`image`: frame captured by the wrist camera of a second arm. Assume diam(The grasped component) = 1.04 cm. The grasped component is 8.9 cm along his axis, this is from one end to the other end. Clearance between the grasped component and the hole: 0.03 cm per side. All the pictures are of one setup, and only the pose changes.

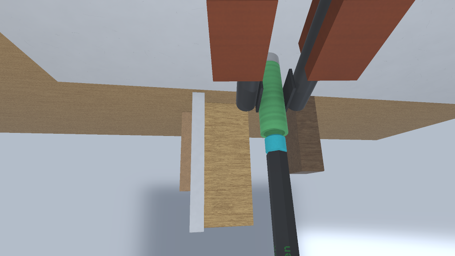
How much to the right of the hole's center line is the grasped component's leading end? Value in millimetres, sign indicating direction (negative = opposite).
0.0
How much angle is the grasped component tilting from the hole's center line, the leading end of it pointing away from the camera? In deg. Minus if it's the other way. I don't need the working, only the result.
0.0
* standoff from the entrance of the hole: 2.0 mm

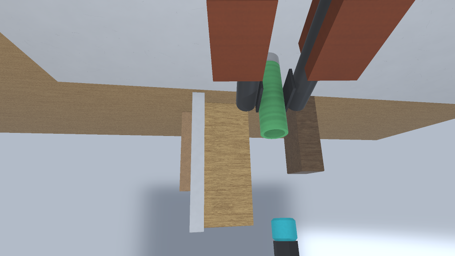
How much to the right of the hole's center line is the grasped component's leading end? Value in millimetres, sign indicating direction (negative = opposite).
0.0
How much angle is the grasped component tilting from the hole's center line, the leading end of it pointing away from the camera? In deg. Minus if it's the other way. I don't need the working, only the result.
-0.2
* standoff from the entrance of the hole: 40.8 mm

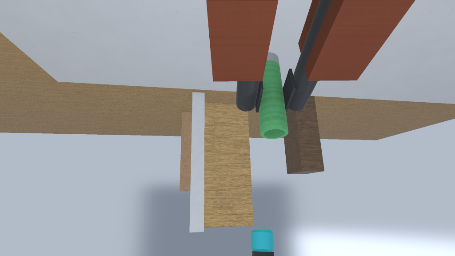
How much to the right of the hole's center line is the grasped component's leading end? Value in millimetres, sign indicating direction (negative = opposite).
-9.9
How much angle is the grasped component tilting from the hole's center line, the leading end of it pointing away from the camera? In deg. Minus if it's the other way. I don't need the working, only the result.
+2.2
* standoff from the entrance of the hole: 45.4 mm

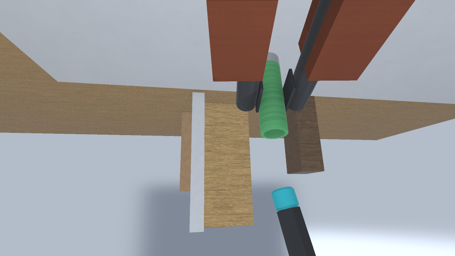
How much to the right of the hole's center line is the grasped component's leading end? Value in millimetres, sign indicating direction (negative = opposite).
+0.8
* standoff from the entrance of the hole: 28.6 mm

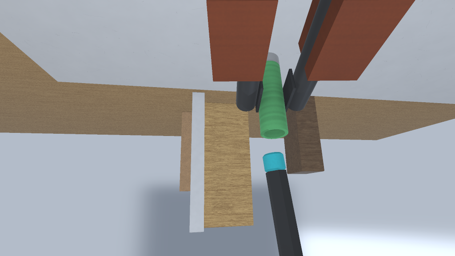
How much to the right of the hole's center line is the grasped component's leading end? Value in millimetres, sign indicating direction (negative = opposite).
-1.9
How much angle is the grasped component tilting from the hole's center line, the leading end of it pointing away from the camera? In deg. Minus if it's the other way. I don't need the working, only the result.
-7.0
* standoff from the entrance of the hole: 10.3 mm

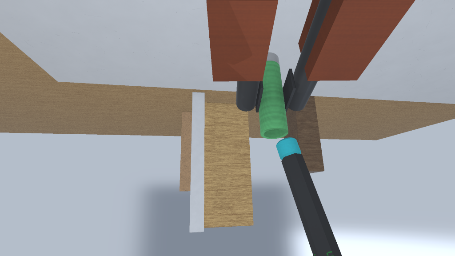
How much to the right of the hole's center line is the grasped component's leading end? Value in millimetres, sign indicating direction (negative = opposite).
+5.1
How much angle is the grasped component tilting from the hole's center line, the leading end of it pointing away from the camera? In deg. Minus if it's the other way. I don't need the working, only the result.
+1.3
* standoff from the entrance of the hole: 4.9 mm

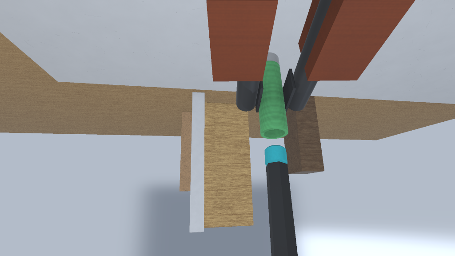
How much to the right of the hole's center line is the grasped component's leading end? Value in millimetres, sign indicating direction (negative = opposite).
-0.4
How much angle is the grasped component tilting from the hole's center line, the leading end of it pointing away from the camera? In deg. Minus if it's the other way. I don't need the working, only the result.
+6.0
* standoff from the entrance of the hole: 8.8 mm

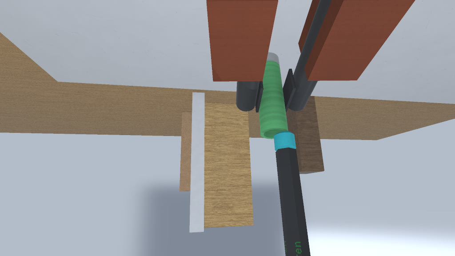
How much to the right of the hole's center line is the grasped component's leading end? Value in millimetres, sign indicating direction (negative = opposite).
+4.7
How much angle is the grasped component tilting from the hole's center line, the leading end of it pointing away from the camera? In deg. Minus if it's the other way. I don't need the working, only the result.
-1.6
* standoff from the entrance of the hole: 0.3 mm
